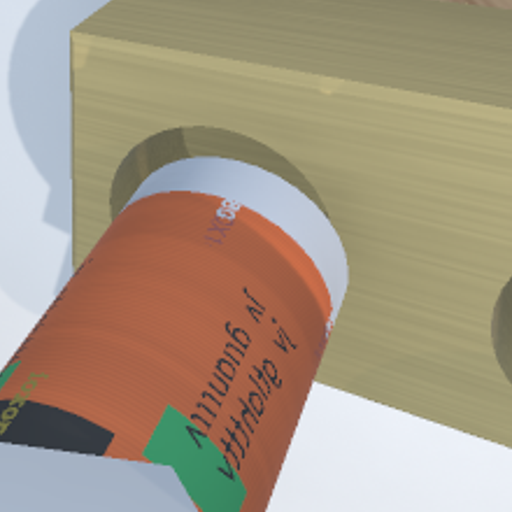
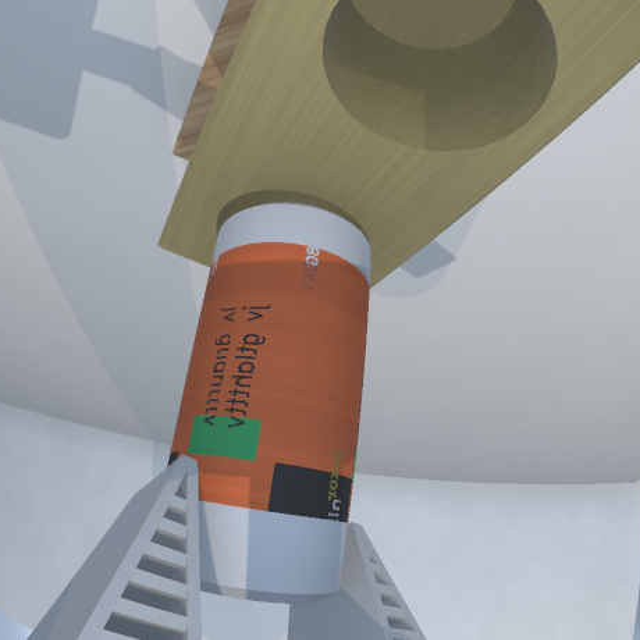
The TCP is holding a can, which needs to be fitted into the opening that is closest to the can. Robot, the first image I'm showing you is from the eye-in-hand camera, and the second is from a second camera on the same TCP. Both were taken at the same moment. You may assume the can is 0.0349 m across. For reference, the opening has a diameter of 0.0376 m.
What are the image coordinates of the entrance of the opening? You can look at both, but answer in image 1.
[214, 229]
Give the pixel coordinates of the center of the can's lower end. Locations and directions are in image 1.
[235, 243]
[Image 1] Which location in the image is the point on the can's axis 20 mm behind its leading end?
[188, 329]
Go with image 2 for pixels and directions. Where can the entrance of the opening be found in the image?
[291, 242]
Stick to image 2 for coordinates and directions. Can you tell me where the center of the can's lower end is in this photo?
[295, 243]
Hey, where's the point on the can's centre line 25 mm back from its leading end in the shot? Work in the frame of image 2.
[280, 345]
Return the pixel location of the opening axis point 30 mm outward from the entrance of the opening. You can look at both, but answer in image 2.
[264, 357]
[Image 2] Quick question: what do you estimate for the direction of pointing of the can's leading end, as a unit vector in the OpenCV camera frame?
[0.16, -0.86, 0.48]
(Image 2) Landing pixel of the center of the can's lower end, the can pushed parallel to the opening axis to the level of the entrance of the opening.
[297, 233]
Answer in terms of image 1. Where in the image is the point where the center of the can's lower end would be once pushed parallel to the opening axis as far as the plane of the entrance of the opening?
[241, 234]
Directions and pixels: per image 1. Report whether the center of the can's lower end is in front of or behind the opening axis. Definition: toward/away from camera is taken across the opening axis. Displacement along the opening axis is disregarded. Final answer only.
in front
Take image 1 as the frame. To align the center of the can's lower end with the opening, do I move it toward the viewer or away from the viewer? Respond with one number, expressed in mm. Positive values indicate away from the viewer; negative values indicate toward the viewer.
2
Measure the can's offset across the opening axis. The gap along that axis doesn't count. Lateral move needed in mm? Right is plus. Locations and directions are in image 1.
-4 mm
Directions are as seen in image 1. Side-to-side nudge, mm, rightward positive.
-4 mm
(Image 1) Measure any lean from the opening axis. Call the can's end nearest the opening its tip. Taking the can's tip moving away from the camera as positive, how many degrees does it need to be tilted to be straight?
5.0°
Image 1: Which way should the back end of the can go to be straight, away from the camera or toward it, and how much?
Toward the camera, 5.0 degrees.
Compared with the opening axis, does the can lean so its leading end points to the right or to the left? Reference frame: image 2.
left
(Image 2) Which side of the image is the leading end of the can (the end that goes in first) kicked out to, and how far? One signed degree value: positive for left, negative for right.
4.4°
